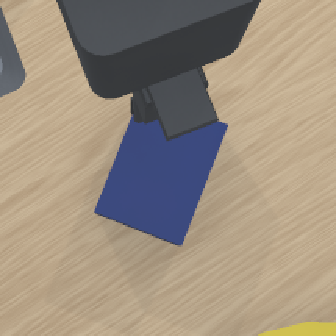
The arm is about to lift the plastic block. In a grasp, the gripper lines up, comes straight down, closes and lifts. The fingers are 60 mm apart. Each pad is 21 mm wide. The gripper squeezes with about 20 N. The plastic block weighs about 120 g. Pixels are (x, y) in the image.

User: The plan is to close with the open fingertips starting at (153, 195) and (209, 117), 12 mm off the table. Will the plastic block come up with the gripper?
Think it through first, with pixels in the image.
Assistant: Way in: a finger hits the plastic block at (167, 205).
Answer: No.
